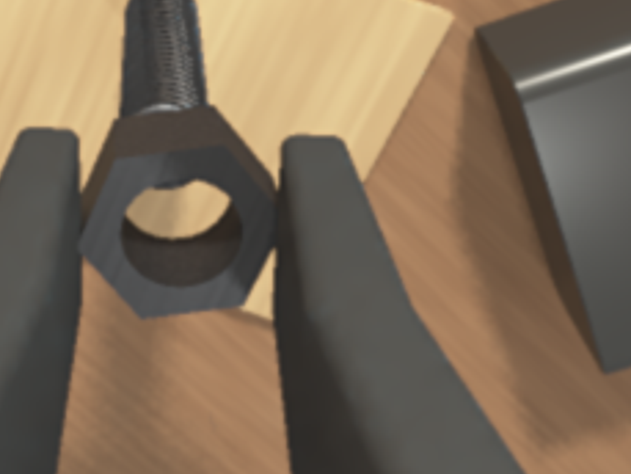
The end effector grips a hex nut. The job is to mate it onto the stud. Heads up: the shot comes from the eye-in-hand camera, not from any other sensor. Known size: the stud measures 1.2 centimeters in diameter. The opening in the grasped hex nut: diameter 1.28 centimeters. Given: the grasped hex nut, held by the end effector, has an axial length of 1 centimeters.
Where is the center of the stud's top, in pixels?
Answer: (165, 149)
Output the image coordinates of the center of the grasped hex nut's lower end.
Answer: (174, 187)
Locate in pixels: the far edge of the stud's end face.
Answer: (166, 191)
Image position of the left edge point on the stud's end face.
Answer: (117, 150)
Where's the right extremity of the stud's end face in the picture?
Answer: (213, 148)
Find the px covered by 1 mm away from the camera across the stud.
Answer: 7.4
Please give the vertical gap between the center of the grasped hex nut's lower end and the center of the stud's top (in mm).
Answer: 9.1
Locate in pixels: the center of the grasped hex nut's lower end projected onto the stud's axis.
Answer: (165, 187)
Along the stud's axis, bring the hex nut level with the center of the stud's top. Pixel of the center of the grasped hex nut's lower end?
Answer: (173, 150)
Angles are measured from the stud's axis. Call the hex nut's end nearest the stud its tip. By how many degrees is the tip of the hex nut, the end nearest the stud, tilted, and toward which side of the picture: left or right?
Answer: 3° to the left
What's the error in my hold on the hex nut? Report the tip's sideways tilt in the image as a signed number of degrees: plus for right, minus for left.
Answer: -3°
